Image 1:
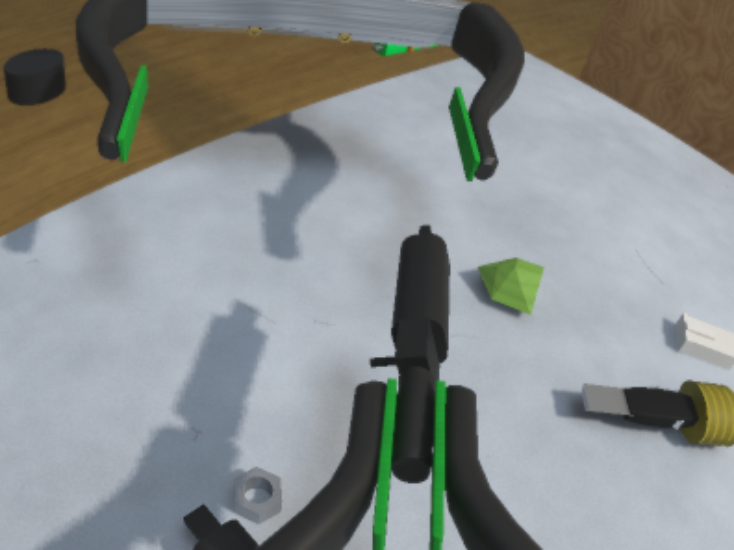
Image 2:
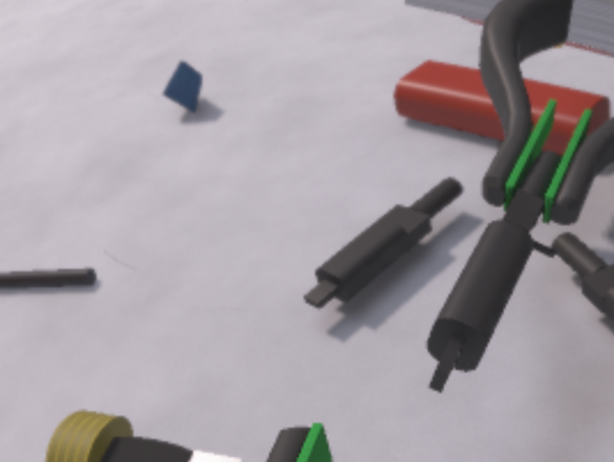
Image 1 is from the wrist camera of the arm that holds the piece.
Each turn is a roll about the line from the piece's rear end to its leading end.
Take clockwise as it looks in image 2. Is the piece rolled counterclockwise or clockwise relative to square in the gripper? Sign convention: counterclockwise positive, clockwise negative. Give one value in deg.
-12
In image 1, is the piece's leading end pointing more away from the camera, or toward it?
away
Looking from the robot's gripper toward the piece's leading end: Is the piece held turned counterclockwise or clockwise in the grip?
counterclockwise
